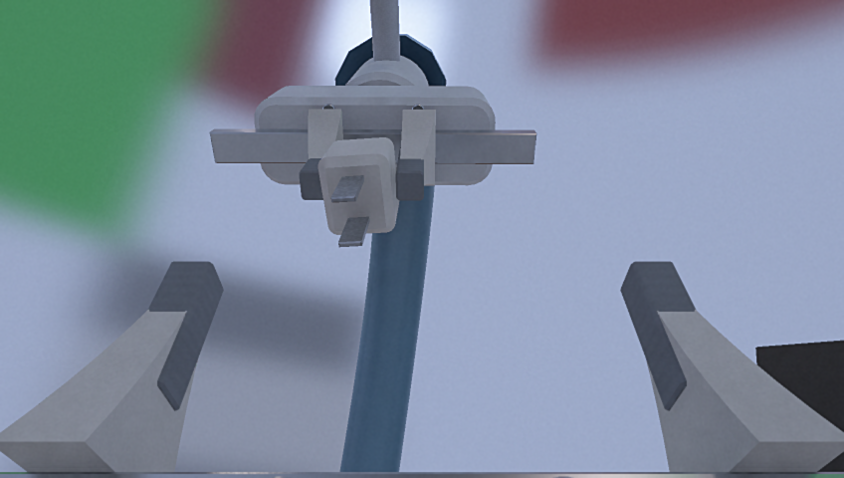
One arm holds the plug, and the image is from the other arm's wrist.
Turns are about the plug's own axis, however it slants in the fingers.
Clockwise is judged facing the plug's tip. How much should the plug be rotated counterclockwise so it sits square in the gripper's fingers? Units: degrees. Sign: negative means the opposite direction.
-5
